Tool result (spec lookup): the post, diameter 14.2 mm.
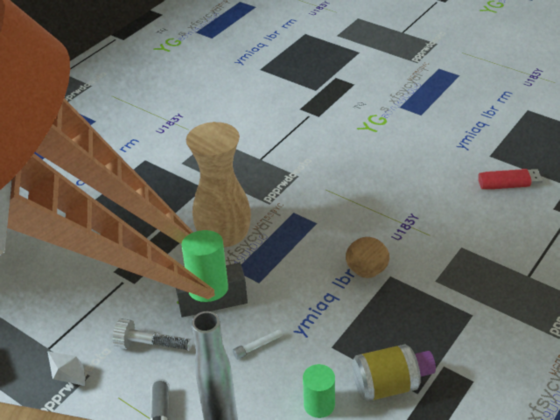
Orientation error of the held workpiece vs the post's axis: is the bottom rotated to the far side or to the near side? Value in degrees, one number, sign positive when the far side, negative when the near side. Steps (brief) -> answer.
If it were straight, the held workpiece would be seen about 42° from end-on
It's seen about 50° from end-on
Its top leans 50 - 42 = 8° to the far side, so its bottom points to the near side
Answer: -8

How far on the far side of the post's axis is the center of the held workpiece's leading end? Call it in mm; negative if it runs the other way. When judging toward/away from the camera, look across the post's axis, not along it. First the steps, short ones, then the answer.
Bottom at (208, 288), post at (205, 321)
Gap along the axis ≈ 22.0 mm
Pushed straight on, it lands at (212, 317)
Its miss has a component of 2.6 px to the far side
Scale that way ≈ 1.52 px/mm
Offset = 2.6 / 1.52 = 1.7 mm
Answer: 1.7

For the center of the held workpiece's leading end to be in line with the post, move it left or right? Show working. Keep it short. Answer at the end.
Bottom at (208, 288), post at (205, 321)
Gap along the axis ≈ 22.0 mm
Pushed straight on, it lands at (212, 317)
Its miss has a component of 7.4 px right
Scale that way ≈ 1.99 px/mm
Offset = 7.4 / 1.99 = 3.7 mm
Answer: left
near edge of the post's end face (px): (207, 332)
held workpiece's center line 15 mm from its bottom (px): (205, 265)
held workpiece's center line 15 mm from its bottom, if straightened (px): (205, 267)
